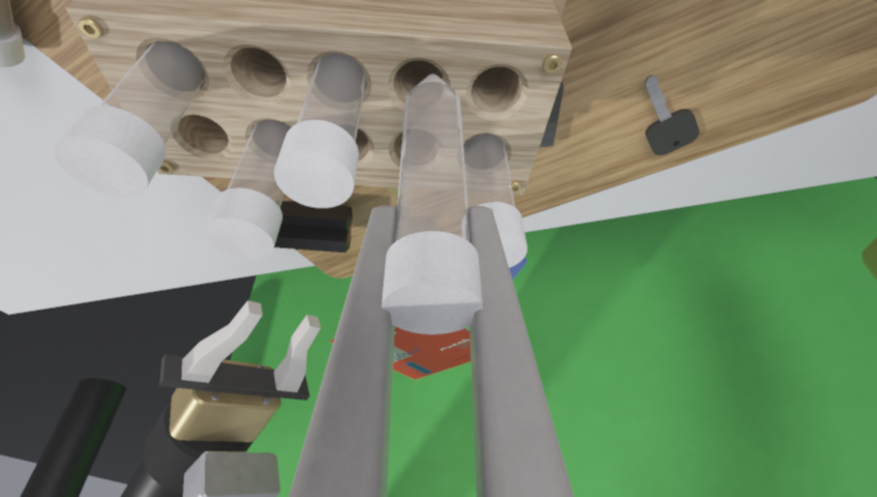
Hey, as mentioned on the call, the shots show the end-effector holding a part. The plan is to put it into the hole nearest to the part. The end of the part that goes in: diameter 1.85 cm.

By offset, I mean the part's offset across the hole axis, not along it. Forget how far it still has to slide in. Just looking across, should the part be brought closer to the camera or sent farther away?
farther away
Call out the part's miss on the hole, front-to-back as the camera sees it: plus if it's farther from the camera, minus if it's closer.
-4.6 mm
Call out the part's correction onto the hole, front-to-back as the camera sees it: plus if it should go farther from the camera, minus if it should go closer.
+4.6 mm
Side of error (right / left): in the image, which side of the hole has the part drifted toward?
Right
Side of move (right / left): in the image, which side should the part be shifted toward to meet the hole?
Left
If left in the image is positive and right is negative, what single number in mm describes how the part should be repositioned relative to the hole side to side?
+4.8 mm
